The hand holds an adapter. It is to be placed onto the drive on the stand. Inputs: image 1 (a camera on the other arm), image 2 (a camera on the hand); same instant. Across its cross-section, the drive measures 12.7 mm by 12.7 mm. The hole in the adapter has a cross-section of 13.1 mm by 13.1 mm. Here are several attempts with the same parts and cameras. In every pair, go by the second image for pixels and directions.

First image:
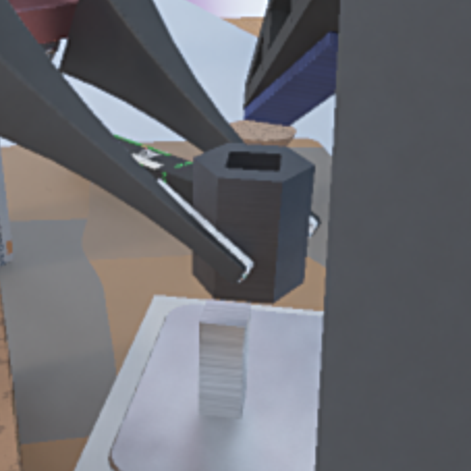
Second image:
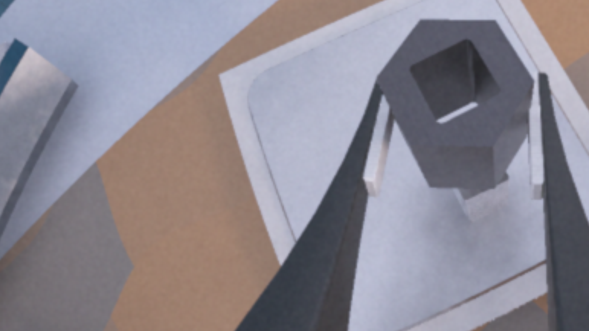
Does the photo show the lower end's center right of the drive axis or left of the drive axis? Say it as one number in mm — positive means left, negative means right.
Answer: +1.6
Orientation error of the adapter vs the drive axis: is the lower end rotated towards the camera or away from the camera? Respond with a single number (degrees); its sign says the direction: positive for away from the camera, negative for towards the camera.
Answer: 0
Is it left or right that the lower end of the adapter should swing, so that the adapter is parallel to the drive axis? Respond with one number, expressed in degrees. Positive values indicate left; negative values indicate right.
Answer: 0
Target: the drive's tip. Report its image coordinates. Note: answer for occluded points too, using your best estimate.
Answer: (475, 168)
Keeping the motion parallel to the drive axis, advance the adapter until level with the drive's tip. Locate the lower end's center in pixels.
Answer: (466, 150)
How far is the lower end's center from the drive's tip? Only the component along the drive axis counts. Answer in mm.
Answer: 10.9 mm

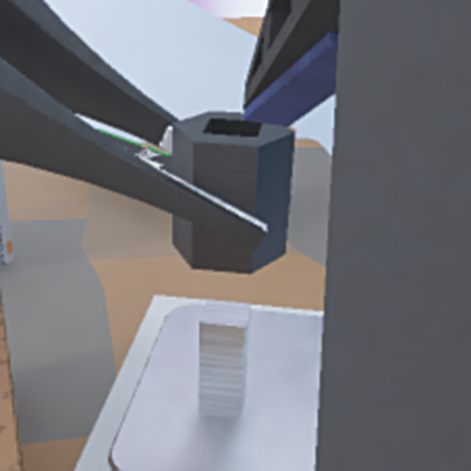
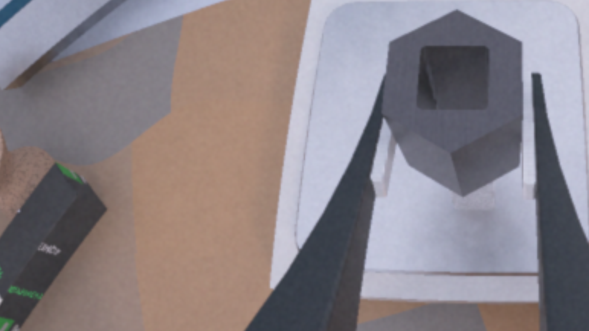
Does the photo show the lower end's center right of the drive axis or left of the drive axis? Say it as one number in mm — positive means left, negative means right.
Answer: 0.0
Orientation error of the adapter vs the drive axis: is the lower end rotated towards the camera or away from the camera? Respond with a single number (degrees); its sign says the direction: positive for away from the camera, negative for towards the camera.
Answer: 0
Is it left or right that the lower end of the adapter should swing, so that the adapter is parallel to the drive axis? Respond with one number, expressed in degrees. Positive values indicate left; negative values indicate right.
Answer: 0
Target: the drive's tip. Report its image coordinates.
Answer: (469, 160)
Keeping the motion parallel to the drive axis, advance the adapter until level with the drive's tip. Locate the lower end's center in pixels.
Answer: (469, 160)
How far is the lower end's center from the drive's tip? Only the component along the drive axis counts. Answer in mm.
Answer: 18.7 mm

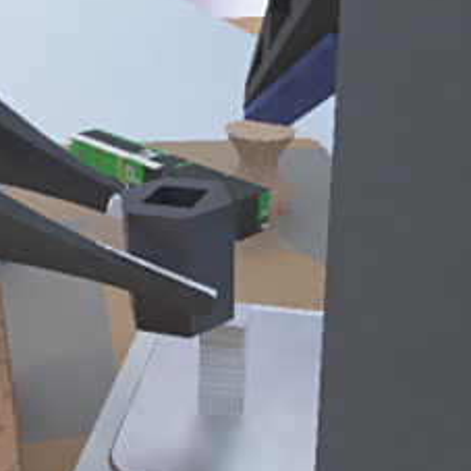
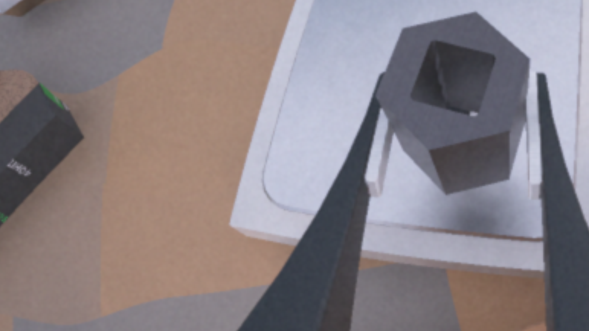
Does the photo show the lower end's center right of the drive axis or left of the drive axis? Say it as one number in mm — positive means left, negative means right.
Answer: -2.7
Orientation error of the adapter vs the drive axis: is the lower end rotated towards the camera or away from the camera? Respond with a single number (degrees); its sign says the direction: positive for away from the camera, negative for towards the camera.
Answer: +3
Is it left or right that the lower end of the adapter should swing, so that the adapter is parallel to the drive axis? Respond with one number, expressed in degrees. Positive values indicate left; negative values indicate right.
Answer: +1
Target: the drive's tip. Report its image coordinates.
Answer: (446, 97)
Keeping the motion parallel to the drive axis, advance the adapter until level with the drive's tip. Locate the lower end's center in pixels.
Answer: (465, 140)
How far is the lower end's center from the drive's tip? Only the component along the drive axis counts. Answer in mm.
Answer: 2.6 mm

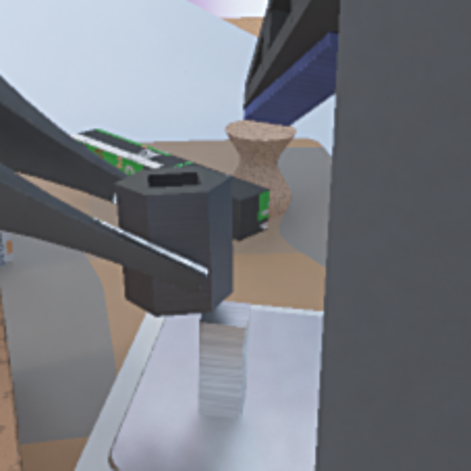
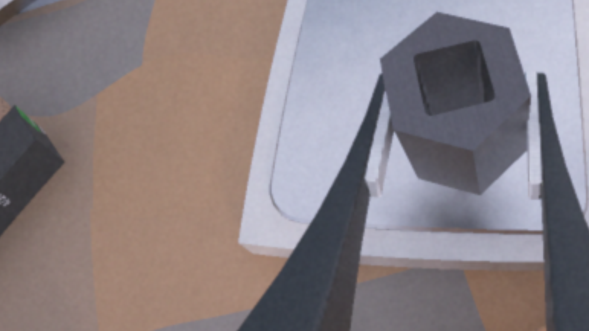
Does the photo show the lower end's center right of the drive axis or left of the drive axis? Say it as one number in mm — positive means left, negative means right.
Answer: +0.5
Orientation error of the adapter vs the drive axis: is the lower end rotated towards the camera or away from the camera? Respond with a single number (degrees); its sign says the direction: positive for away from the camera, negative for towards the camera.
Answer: +4
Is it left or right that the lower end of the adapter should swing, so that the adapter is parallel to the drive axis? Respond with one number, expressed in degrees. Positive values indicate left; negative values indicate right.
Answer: +5
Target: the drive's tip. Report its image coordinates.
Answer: (469, 95)
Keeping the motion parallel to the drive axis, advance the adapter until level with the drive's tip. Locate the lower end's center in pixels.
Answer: (464, 142)
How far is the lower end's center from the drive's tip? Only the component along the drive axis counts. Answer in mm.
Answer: 3.4 mm

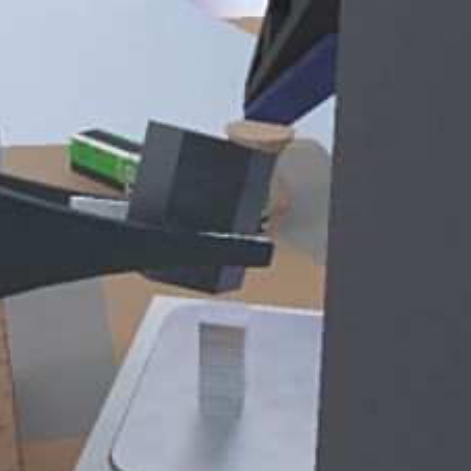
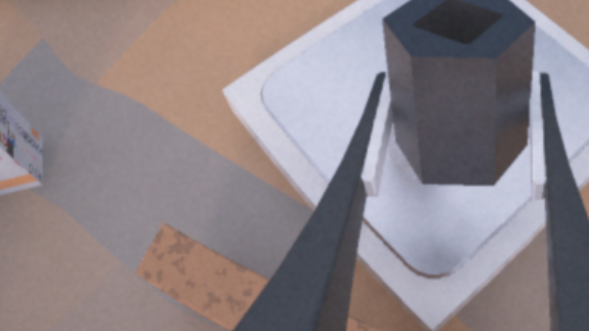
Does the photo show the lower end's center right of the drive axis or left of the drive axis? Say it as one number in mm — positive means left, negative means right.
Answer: -11.9
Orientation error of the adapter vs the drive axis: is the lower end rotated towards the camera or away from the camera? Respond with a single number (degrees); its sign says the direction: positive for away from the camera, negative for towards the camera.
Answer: -20
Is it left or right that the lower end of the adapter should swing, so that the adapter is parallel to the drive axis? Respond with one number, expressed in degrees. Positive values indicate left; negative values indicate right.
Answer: +6
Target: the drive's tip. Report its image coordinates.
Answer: (415, 106)
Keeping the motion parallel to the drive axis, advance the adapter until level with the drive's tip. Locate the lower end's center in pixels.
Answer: (455, 184)
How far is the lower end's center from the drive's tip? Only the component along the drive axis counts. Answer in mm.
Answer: 22.8 mm

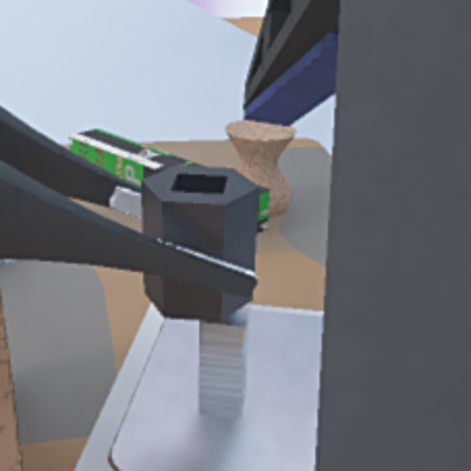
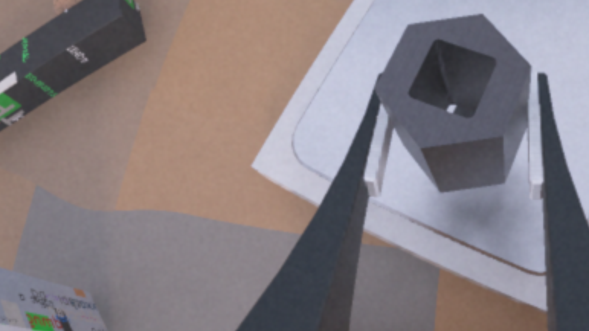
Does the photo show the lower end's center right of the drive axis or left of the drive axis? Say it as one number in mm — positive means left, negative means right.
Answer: +4.2
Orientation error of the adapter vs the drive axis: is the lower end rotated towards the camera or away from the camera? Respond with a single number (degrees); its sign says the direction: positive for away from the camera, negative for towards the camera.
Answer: 0
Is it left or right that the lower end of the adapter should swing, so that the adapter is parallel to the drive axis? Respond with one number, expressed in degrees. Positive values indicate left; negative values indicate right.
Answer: 0
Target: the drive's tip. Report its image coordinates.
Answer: (479, 115)
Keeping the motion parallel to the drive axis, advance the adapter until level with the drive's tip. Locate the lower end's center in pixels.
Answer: (466, 142)
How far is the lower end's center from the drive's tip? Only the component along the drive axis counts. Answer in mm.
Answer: 4.1 mm
